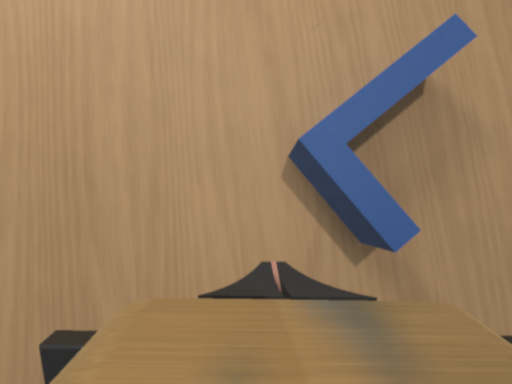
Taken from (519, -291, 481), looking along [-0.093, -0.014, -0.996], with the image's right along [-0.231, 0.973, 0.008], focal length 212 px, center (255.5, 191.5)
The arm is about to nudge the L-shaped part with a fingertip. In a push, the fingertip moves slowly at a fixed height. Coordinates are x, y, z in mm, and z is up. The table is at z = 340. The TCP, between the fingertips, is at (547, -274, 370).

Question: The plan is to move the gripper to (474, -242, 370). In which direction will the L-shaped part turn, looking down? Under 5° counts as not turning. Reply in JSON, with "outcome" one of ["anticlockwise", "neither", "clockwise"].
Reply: {"outcome": "neither"}

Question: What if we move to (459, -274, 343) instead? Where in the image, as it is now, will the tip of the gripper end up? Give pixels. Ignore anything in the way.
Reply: (298, 129)

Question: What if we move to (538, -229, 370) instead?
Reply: (363, 276)
